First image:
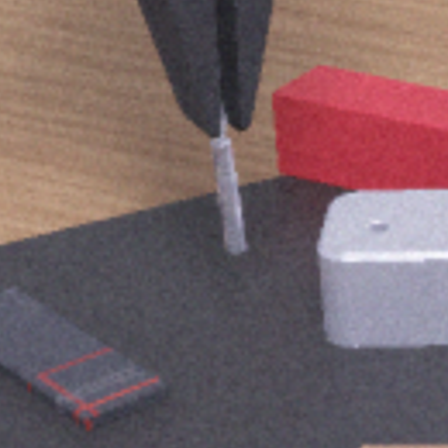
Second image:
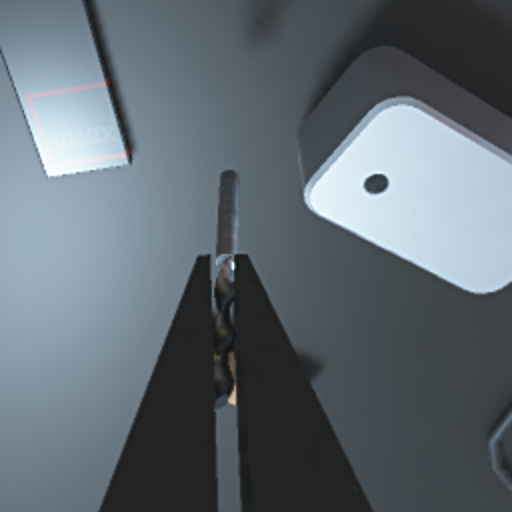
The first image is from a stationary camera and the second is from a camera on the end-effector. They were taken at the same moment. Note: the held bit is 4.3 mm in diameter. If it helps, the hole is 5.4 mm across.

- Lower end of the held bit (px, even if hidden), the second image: [230, 176]
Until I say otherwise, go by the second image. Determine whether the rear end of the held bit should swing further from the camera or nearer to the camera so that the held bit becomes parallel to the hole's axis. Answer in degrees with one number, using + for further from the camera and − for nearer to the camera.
-1
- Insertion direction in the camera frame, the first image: [0.03, 0.92, 0.38]
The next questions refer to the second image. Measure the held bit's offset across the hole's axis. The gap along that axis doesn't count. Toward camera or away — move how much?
10 mm away from the camera.
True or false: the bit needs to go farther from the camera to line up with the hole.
True
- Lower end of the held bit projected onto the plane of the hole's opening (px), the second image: [229, 171]
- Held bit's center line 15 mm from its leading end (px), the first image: [227, 188]
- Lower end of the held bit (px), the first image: [236, 250]
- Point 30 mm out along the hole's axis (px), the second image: [401, 280]
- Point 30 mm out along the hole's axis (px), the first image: [367, 101]
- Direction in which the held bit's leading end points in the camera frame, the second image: [0.04, -0.69, 0.72]
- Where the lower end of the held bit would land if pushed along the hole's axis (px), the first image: [237, 258]
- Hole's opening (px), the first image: [377, 227]
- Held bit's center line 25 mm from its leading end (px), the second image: [226, 257]
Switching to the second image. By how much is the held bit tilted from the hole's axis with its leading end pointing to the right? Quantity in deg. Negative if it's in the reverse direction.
3
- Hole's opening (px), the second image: [376, 184]
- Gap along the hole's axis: 2 mm
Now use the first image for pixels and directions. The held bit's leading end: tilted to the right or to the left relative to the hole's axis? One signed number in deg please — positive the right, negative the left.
3
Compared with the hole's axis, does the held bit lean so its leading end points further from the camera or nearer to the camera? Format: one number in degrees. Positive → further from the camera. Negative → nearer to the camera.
2
